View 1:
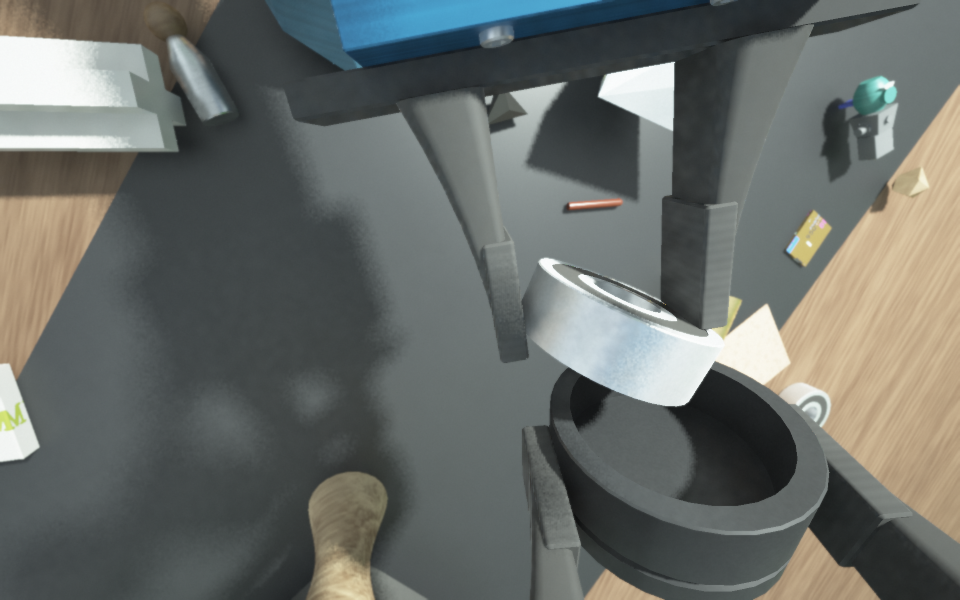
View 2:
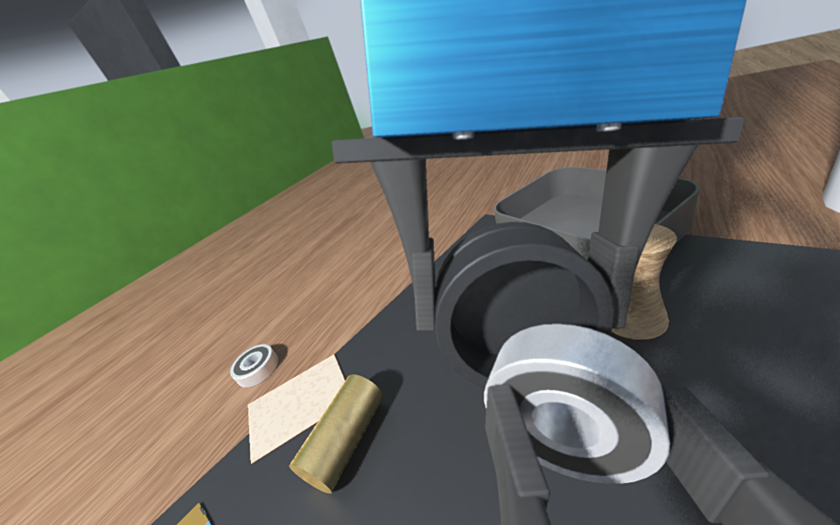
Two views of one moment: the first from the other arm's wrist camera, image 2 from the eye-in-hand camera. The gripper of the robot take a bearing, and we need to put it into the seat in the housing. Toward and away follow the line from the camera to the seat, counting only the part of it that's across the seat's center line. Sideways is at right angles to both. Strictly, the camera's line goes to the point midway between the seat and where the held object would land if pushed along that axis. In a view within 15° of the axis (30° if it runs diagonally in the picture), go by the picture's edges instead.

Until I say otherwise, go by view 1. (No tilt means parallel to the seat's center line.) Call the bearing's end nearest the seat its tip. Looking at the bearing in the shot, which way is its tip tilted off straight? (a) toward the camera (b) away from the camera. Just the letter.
a

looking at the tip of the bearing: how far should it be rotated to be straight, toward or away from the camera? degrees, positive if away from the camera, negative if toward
+18°

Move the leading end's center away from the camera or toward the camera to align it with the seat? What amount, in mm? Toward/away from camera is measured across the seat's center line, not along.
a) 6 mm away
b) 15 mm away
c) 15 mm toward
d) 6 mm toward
d

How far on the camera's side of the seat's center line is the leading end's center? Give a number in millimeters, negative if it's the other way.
-6

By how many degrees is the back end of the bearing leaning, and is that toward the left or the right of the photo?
18°, toward the right.

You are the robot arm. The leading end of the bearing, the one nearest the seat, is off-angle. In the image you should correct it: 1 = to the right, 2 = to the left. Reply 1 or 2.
1
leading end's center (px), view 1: [598, 347]
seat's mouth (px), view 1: [671, 412]
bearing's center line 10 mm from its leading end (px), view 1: [618, 310]
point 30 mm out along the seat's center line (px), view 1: [699, 286]
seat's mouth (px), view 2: [522, 327]
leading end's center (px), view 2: [571, 384]
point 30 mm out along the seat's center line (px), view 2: [556, 408]
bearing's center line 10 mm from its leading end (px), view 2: [566, 413]
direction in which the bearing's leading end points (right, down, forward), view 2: [0.46, -0.47, 0.75]
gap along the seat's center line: 9 mm
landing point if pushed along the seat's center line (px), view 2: [559, 362]
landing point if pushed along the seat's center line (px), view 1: [595, 378]

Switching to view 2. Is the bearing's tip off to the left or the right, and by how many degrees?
The right, 25°
